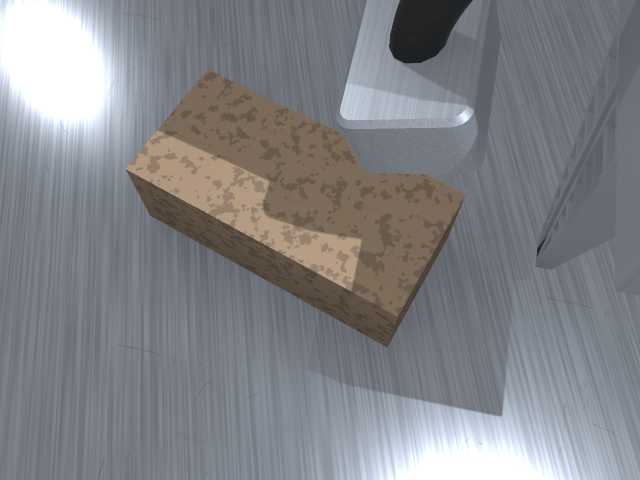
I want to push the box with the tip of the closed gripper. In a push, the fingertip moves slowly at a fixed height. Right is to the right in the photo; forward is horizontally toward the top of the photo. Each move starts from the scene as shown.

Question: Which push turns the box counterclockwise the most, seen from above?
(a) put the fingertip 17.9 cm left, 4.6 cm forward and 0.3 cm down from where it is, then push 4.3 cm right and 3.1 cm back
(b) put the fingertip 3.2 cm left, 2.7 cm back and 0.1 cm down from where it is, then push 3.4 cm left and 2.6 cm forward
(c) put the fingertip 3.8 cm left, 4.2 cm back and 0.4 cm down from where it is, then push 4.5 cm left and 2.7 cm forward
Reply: (a)
